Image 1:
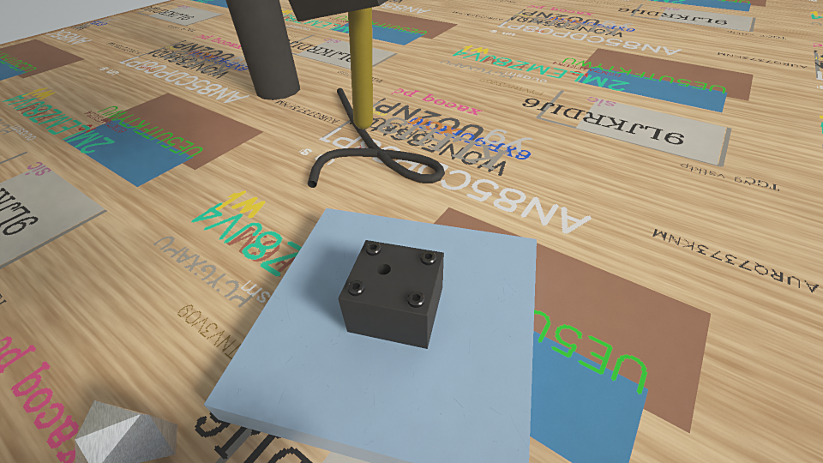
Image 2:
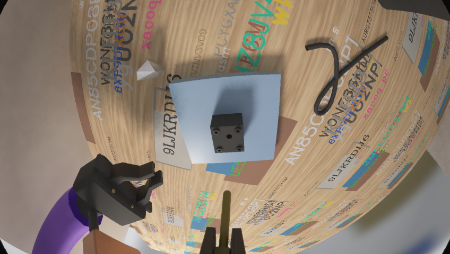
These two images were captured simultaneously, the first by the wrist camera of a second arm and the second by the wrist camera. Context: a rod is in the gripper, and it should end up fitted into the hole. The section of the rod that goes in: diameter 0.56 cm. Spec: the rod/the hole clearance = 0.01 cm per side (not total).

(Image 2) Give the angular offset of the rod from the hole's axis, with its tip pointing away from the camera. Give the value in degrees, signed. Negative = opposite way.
-7
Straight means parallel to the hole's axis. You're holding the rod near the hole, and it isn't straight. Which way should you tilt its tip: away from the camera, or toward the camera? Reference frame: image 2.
away
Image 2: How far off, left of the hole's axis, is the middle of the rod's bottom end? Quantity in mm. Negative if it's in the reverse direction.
0
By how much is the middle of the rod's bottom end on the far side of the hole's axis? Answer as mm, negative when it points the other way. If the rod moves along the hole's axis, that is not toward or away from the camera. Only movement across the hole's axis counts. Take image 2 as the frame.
-1
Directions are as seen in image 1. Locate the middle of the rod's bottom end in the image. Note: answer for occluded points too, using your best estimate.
[363, 127]
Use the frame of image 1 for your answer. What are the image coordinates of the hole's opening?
[383, 269]
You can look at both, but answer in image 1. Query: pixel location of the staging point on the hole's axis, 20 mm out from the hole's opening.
[379, 234]
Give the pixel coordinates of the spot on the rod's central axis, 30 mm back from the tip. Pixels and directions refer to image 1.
[360, 16]
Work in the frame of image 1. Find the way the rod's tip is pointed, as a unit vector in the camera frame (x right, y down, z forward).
[-0.07, 0.67, 0.74]
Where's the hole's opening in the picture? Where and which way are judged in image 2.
[229, 136]
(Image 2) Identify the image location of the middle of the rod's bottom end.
[227, 190]
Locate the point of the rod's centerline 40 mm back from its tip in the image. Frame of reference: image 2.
[223, 246]
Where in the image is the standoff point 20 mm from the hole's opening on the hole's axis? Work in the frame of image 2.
[228, 149]
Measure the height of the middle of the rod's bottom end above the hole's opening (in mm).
64 mm
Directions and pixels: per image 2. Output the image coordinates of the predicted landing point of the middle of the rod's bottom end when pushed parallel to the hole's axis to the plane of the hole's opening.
[228, 136]
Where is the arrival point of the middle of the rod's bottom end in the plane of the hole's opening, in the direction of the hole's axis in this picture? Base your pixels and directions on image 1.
[382, 269]
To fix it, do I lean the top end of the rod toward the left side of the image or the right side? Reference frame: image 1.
Left side
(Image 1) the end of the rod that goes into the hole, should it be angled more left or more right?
right
